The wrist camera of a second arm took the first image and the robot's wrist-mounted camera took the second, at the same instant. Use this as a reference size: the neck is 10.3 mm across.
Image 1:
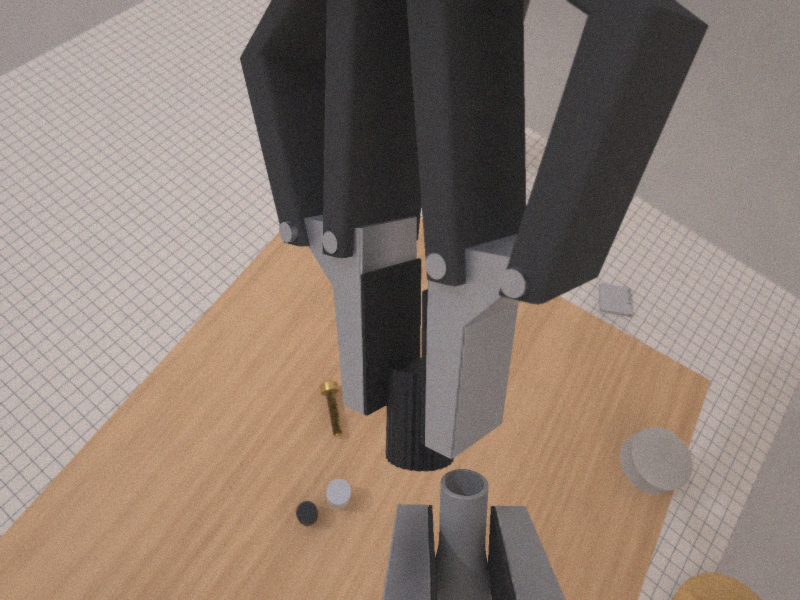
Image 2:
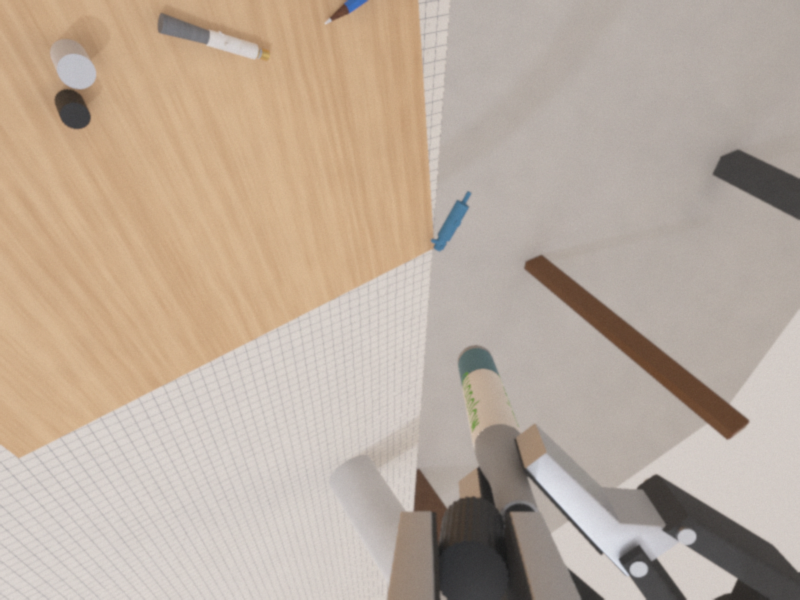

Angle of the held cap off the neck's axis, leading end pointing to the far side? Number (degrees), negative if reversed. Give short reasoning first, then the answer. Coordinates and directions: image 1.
Leading end at (419, 456)
10 mm back along its center line: (421, 414)
If it were straight, that would be at (420, 417)
The difference has a component of 4.8 px to the far side
At about 2.35 px/mm, that's 4.8 / 2.35 = 2.0 mm
Its tail end leans asin(2.0 / 10) = 12° that way, so its leading end points to the near side
So: -12
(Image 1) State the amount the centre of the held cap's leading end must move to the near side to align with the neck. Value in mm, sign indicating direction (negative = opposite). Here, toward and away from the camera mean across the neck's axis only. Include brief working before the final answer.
Image 1: leading end at (419, 456), neck at (464, 483)
Image 2: leading end at (473, 526), neck at (519, 517)
Let g be the gap along the axis, d the offset away from image 1's camera, and s the offset to the right in image 1
s ≈ -9.9 mm
In image 1 it looks 4.8 mm out along the axis: 0.8 g + 0.6 d + 0.03 s = 4.8
In image 2 it looks -0.6 mm out along the axis: 0.6 g - 0.74 d - 0.3 s = -0.6
Solving: g = 1.7 mm, d = 6.2 mm
So: 6.2
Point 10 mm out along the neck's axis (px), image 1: (466, 442)
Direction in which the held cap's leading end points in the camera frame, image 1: [-0.02, 0.99, 0.12]
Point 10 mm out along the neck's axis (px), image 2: (527, 545)
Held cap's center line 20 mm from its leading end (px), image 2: (471, 572)
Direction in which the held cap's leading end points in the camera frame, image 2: [0.15, -0.09, 0.98]
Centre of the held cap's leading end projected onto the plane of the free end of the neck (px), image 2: (472, 521)
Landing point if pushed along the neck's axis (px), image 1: (419, 463)
